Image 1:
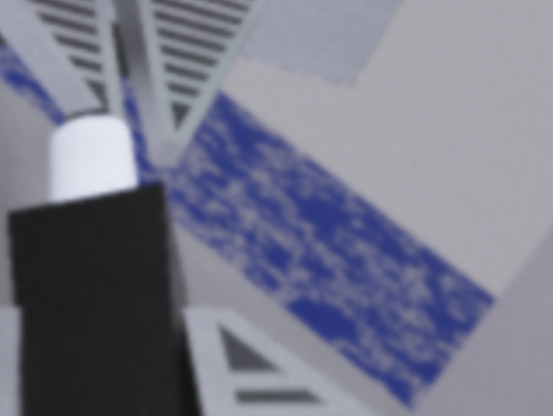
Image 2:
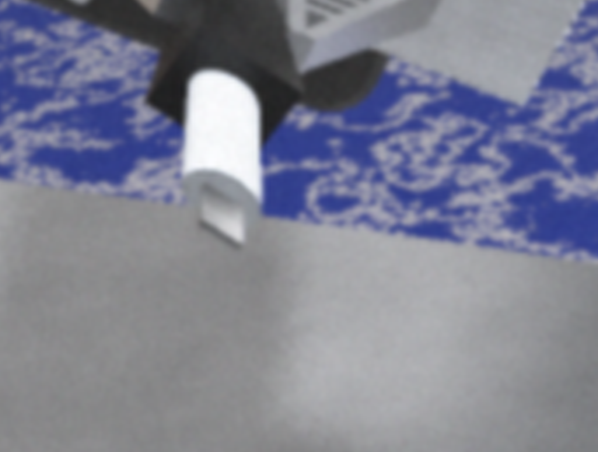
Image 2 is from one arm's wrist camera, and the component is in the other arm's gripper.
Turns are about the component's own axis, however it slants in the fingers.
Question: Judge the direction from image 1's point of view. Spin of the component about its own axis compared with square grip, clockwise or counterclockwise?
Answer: Counterclockwise
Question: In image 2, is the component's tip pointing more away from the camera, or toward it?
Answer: Toward
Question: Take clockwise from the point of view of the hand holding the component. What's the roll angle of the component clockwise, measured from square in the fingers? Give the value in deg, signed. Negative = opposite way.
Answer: -12
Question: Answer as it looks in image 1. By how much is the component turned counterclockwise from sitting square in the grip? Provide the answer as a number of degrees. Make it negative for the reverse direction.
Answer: +12
